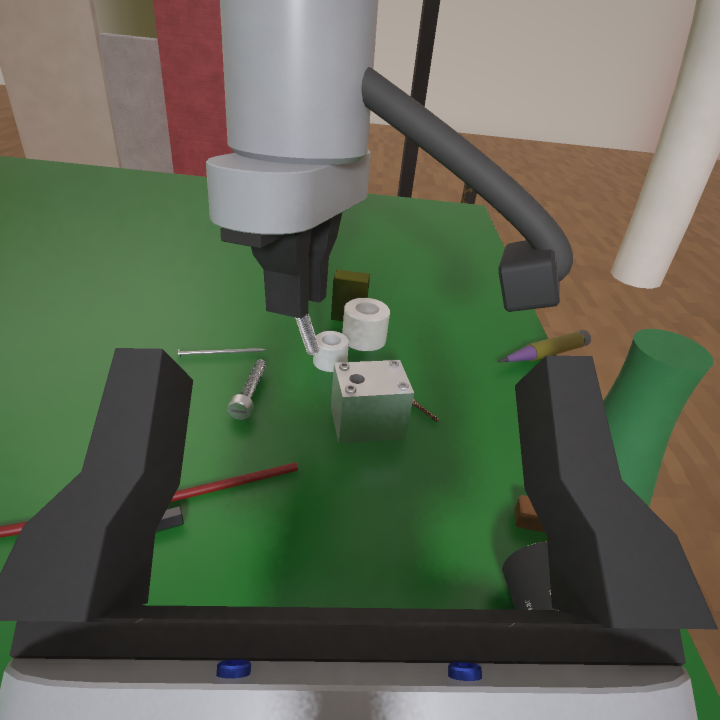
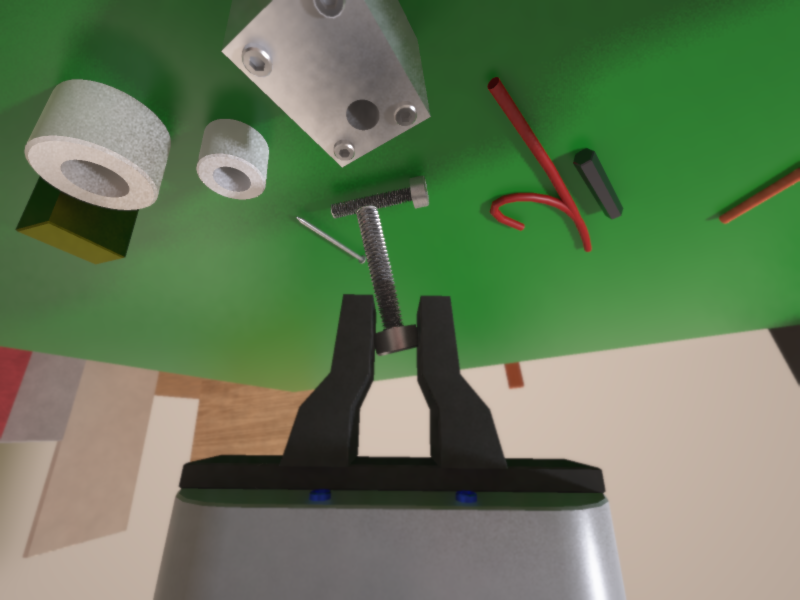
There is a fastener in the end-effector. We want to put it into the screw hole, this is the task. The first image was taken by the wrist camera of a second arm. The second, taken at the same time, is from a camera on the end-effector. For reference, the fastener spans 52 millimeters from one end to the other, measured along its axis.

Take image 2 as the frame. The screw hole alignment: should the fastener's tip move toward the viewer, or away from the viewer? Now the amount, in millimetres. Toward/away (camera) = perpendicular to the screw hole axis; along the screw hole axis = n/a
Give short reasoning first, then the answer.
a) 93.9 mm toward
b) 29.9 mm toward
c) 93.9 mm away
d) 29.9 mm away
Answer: Image 2: tip at (366, 210), screw hole at (362, 115)
Image 1: tip at (313, 351), screw hole at (357, 378)
Let g be the gap along the axis, d the offset away from image 2's camera, and s the offset to the right in image 2
s ≈ -0.4 mm
In image 2 it looks 29.5 mm out along the axis: 0.61 g + 0.8 d = 29.5
In image 1 it looks -28.0 mm across the axis (right is positive): -0.94 d - 0.33 s = -28.0
Solving: g = 9.1 mm, d = 29.9 mm
Final answer: b
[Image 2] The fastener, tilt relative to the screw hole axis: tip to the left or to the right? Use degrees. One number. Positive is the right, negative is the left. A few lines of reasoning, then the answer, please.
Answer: Tip at (366, 210)
50 mm back along its center line: (398, 346)
If it were straight, that would be at (373, 345)
The difference has a component of 25.6 px to the right
At about 3.14 px/mm, that's 25.6 / 3.14 = 8.2 mm
Its back end leans asin(8.2 / 50) = 9° that way, so its tip points to the left
Final answer: -9
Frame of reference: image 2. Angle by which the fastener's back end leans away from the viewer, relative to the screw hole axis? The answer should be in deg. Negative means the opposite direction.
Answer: +14
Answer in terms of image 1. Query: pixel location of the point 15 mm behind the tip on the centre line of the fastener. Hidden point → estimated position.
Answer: (307, 331)
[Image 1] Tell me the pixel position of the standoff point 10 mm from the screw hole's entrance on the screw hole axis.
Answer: (358, 365)
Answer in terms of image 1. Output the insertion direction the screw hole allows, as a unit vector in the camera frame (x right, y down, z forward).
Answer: [-0.09, 0.81, 0.58]
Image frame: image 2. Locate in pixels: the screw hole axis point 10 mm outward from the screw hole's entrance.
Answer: (364, 141)
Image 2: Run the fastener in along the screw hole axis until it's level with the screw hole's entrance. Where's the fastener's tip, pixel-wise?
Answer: (365, 189)
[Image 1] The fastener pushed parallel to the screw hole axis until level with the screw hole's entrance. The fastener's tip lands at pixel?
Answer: (312, 363)
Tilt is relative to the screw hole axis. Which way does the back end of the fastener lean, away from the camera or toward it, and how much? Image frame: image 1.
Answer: Toward the camera, 4 degrees.
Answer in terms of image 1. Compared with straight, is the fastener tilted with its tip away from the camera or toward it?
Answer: It's tilted with its tip away from the camera.
